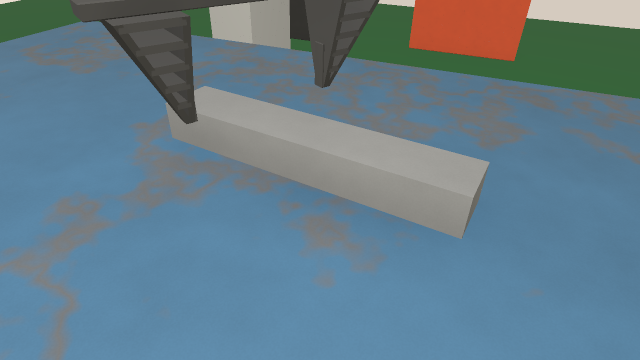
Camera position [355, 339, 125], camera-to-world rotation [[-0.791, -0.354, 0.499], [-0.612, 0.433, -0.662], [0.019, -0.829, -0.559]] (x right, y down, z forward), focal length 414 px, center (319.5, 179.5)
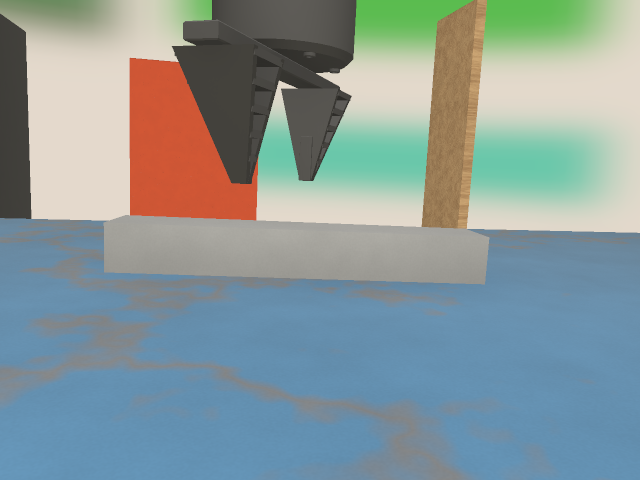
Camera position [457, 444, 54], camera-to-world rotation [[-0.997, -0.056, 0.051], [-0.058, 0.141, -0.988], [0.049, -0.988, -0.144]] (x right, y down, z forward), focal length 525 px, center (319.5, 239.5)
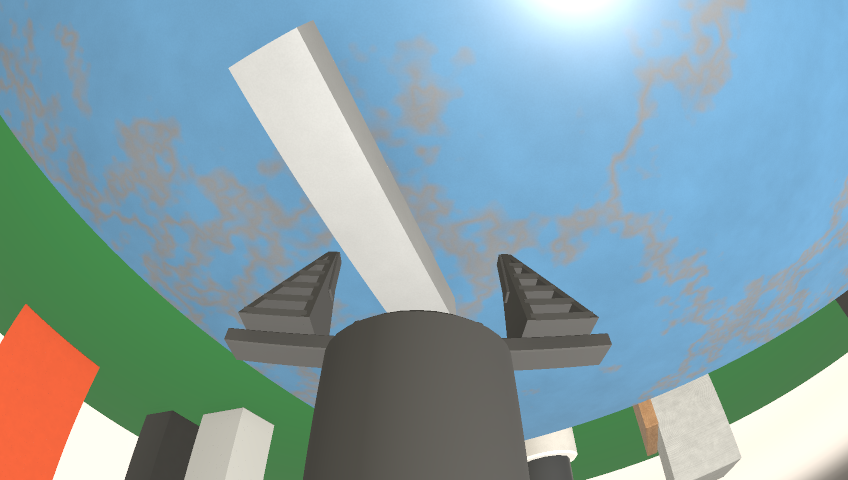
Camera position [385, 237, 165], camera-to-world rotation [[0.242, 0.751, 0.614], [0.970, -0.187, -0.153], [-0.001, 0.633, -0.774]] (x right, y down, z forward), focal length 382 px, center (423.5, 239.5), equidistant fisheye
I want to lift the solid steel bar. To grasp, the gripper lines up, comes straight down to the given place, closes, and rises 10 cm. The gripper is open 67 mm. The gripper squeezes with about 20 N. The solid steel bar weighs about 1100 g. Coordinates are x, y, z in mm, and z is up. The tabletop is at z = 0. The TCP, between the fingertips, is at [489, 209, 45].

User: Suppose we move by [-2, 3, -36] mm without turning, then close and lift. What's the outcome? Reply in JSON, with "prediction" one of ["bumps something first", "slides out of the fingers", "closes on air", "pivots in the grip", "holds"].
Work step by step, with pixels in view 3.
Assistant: Open fingertips: [356, 204] and [492, 206]
Their height above the table: 10 mm
Way in: a finger hits the solid steel bar at [353, 224].
Answer: {"prediction": "bumps something first"}
